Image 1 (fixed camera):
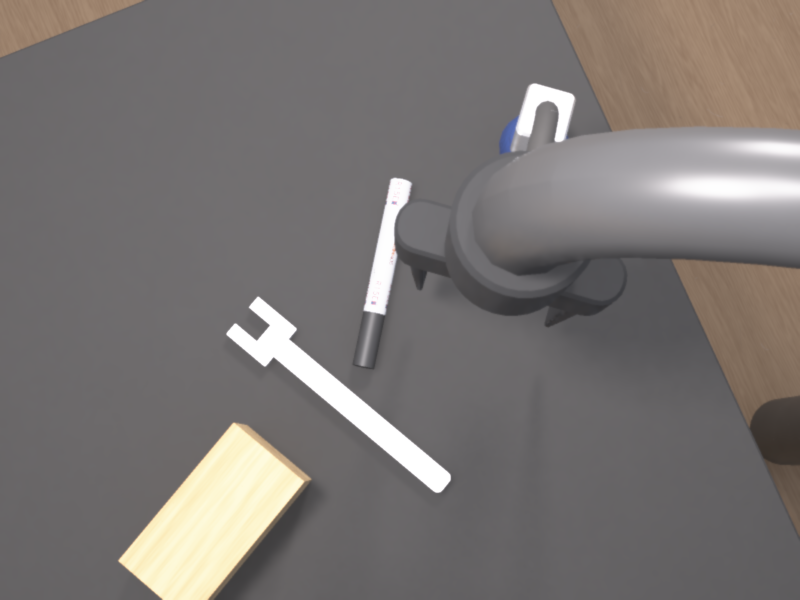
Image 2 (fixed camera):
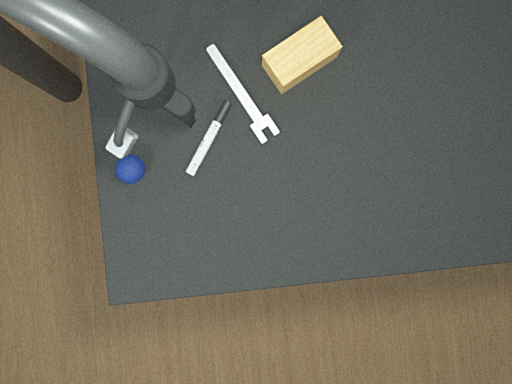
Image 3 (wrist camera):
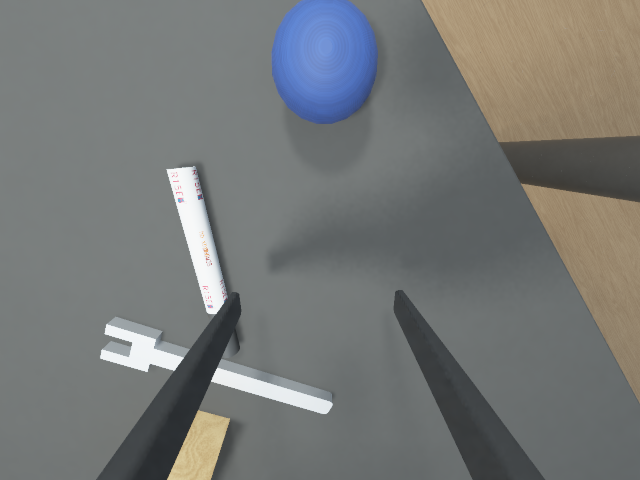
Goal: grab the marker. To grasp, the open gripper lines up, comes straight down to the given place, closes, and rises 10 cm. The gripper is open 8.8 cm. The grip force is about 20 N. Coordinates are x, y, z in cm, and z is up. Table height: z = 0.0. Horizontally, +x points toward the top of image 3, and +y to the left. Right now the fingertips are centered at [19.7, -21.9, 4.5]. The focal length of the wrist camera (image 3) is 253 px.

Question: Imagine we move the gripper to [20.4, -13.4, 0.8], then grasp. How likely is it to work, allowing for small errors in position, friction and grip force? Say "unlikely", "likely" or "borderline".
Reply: likely

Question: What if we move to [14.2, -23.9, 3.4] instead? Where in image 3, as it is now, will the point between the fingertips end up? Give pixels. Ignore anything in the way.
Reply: [347, 362]

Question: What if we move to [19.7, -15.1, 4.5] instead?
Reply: [198, 302]

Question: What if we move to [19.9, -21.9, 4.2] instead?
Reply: [317, 296]

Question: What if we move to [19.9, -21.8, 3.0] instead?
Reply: [317, 285]
